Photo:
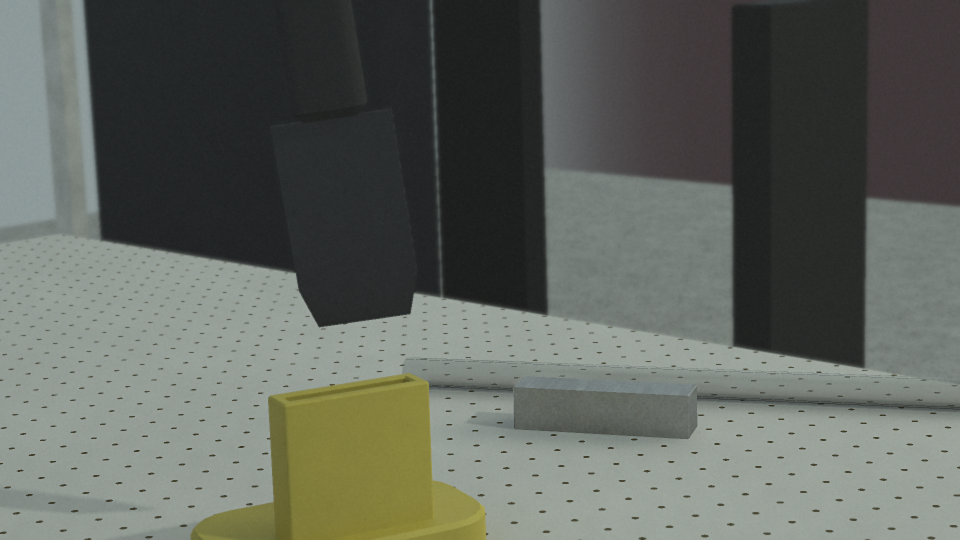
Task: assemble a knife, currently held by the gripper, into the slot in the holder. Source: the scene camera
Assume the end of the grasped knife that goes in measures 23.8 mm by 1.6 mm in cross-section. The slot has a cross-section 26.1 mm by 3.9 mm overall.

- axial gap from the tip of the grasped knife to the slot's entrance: 11.1 mm

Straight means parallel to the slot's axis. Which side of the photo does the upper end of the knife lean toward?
The left.

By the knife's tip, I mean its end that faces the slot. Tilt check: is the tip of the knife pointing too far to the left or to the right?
right
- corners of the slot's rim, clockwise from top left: (282, 396), (404, 376), (413, 380), (290, 400)
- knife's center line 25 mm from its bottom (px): (344, 198)
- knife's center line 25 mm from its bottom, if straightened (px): (359, 196)

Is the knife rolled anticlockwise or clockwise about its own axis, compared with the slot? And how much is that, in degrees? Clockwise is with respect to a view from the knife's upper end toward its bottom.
29° clockwise
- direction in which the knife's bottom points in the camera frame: [0.15, 0.97, 0.21]
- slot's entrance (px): (349, 388)

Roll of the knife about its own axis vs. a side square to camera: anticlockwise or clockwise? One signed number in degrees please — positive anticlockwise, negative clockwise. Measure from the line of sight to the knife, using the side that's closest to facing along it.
-6
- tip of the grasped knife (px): (364, 320)

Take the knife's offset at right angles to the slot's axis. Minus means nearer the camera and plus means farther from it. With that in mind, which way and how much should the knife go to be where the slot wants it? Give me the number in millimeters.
-10.2 mm
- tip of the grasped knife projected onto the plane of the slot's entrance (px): (367, 374)
